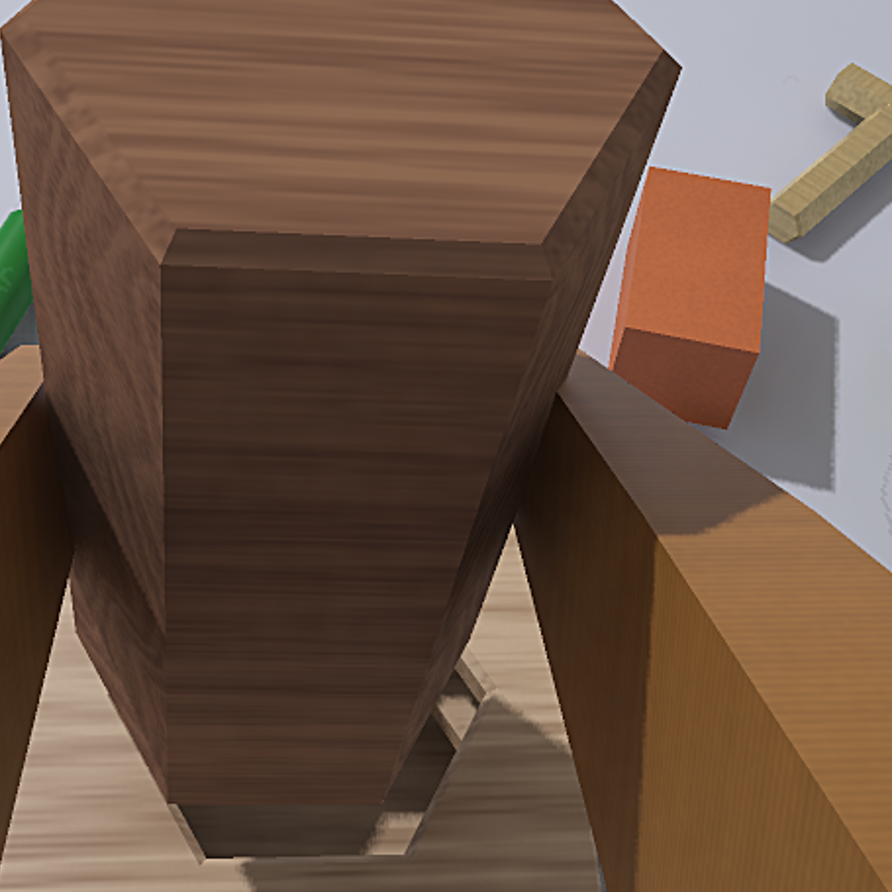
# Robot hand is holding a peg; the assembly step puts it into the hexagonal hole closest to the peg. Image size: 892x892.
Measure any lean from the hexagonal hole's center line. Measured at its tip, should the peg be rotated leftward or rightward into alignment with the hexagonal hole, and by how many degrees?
Rightward, 4°
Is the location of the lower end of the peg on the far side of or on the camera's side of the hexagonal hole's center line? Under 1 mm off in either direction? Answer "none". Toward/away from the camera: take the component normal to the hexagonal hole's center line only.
Camera's side
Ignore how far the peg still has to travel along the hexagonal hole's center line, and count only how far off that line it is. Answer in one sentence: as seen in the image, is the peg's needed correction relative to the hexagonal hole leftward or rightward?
Its needed correction is rightward.
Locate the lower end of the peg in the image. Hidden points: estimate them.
(274, 641)
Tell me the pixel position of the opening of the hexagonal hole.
(303, 691)
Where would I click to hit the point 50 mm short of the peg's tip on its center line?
(317, 299)
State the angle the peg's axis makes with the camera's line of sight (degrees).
26°
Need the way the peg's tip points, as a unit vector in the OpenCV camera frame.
[-0.10, 0.61, 0.79]
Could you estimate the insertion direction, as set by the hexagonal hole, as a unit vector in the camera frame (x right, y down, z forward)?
[-0.02, 0.61, 0.79]
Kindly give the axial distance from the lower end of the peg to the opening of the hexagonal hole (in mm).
19.0 mm
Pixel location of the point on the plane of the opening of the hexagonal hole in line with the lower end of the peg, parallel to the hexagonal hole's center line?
(278, 723)
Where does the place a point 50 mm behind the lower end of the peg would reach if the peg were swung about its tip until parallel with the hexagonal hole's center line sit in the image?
(260, 297)
